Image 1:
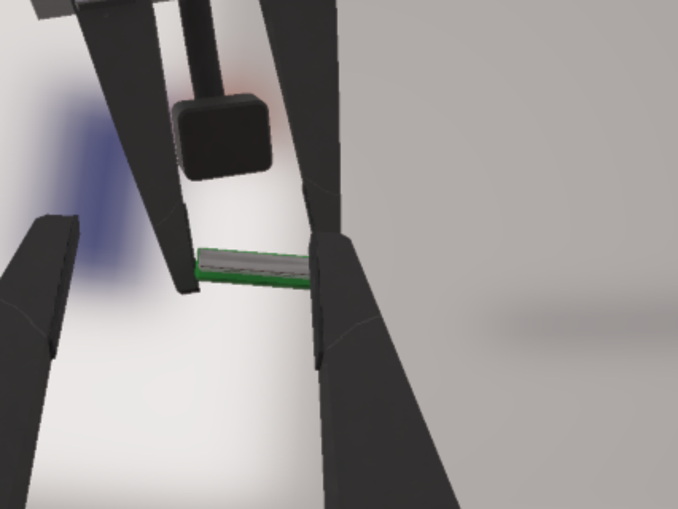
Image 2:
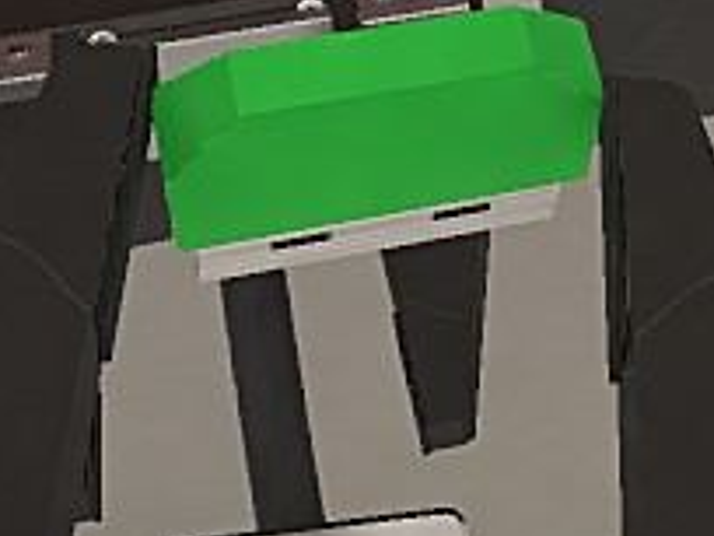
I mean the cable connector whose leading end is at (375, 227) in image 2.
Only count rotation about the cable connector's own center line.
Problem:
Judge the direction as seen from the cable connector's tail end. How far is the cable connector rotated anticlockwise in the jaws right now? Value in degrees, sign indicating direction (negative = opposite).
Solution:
15
